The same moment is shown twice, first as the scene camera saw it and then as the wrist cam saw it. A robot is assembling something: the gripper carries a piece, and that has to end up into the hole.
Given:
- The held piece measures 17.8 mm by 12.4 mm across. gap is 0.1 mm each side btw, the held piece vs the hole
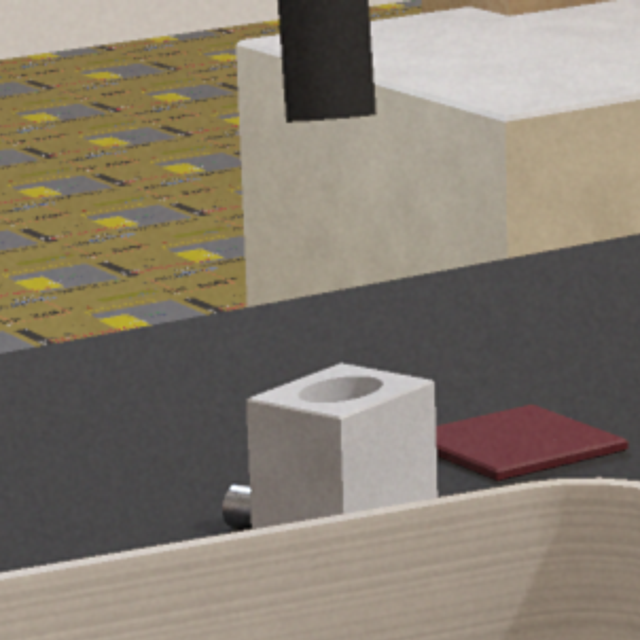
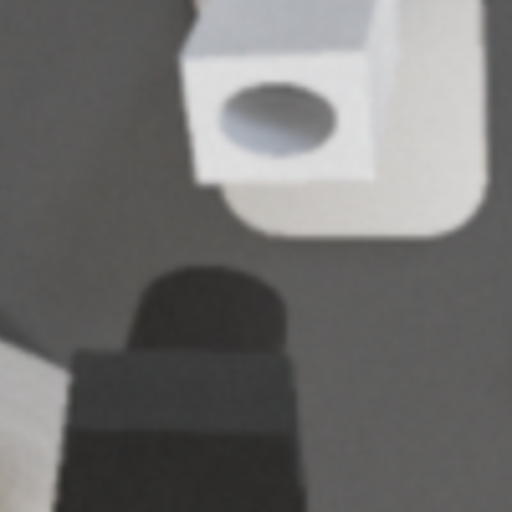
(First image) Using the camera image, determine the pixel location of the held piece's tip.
[331, 118]
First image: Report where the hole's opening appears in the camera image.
[340, 389]
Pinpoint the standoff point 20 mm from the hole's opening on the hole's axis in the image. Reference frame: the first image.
[336, 277]
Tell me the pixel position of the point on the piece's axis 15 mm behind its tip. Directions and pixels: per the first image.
[325, 29]
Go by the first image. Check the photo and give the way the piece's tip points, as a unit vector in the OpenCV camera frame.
[0.07, 0.99, 0.14]
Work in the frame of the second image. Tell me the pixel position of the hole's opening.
[276, 120]
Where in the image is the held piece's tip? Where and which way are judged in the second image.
[212, 312]
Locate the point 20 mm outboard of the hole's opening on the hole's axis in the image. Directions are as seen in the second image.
[253, 191]
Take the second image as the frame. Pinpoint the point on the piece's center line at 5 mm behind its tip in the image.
[208, 332]
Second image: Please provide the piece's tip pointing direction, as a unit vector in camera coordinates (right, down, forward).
[0.18, -0.41, 0.89]
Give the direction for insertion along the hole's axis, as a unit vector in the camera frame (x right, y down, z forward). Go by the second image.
[0.27, -0.54, 0.80]
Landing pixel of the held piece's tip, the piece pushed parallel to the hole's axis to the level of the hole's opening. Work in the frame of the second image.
[276, 120]
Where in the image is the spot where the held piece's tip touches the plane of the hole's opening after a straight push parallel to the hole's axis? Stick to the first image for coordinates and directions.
[340, 389]
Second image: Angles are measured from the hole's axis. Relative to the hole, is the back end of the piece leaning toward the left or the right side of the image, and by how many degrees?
Toward the right side, 3 degrees
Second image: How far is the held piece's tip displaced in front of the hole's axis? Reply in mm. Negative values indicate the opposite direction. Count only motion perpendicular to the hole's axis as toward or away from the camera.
0.0
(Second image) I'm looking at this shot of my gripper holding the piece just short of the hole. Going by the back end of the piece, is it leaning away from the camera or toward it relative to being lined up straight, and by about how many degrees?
Toward the camera, 10°
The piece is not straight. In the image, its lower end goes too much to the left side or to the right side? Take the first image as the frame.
right
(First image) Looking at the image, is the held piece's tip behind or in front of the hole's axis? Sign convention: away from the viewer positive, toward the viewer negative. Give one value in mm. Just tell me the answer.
0.0
